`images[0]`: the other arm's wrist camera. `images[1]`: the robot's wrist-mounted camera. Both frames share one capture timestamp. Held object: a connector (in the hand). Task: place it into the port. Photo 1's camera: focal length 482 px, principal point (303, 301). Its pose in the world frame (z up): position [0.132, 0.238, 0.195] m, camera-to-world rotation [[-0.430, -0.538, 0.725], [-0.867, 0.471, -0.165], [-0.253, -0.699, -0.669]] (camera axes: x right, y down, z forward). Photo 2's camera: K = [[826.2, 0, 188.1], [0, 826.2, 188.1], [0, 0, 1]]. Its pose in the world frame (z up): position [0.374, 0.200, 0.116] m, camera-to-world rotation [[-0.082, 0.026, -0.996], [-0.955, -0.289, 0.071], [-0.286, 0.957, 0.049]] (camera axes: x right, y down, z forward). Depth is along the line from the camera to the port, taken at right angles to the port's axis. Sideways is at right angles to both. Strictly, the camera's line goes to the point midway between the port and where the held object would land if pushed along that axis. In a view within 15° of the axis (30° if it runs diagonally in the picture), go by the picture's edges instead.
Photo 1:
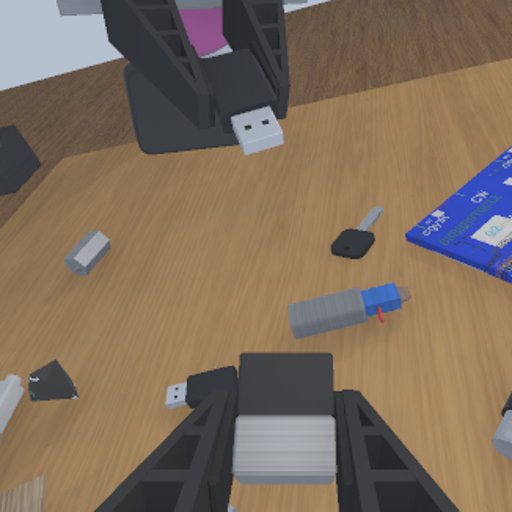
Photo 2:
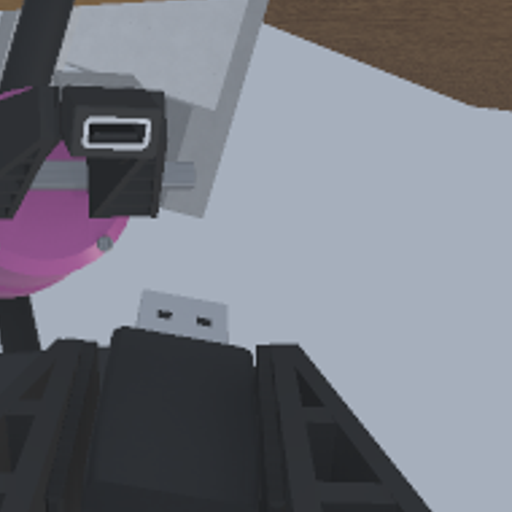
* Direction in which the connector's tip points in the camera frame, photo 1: [0.35, 0.81, -0.46]
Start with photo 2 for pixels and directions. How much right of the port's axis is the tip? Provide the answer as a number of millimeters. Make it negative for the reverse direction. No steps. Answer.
-6.1
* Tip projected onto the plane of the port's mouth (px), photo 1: (251, 363)
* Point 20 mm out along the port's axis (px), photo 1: (288, 283)
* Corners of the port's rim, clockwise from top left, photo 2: (89, 121), (146, 123), (143, 144), (87, 143)
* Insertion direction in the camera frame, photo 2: [-0.32, -0.43, 0.84]
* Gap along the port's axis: 66.5 mm
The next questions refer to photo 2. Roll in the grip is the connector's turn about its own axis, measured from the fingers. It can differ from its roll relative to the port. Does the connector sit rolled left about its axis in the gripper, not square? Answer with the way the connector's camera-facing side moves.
No
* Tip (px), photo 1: (263, 144)
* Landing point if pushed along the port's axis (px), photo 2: (81, 131)
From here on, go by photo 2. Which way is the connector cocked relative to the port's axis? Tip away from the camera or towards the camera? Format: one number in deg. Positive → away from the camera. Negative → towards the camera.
12.3
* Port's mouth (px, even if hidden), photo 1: (287, 362)
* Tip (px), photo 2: (182, 309)
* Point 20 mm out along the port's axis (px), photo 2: (143, 172)
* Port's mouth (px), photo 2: (117, 133)
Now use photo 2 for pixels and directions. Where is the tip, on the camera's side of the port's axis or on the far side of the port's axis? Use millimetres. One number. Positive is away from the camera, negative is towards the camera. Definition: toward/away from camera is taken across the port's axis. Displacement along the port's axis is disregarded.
-4.7
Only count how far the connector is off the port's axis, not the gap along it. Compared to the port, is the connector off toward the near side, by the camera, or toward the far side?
Toward the near side, 4.7 mm.
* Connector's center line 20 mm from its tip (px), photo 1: (243, 100)
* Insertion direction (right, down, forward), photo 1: [0.00, 0.87, -0.49]
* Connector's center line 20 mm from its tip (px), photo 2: (176, 401)
